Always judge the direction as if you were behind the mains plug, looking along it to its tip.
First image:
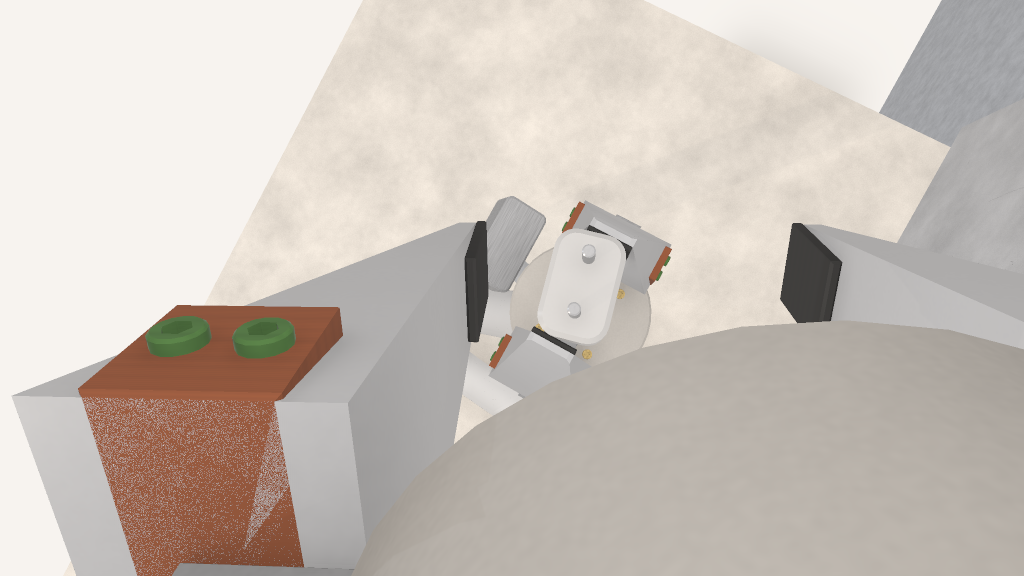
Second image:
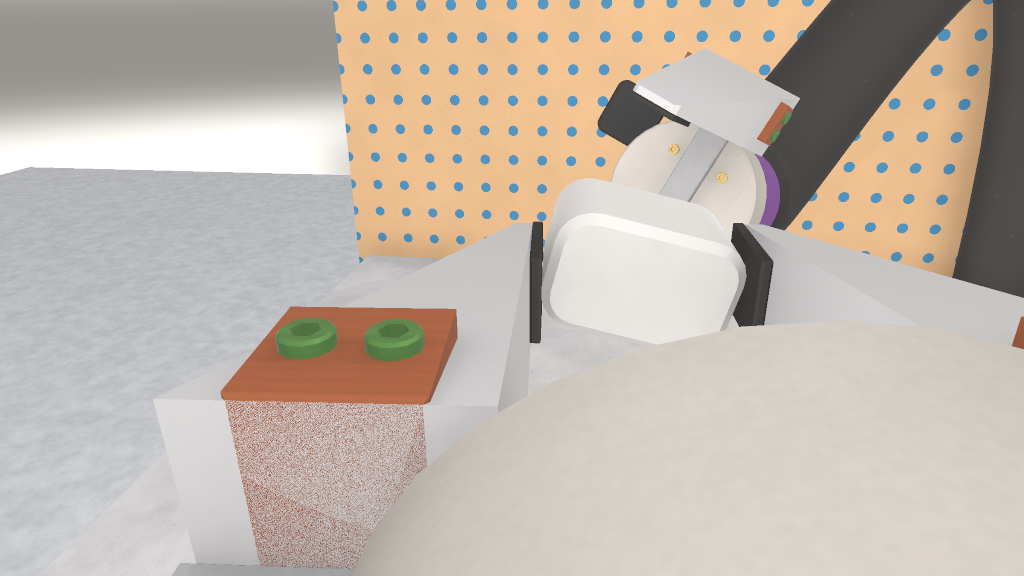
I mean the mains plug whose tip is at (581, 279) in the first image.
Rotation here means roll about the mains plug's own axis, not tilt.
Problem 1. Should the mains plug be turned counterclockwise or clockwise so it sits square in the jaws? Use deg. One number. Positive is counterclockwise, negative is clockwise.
+14.2
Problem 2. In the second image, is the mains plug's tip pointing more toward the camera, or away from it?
Away
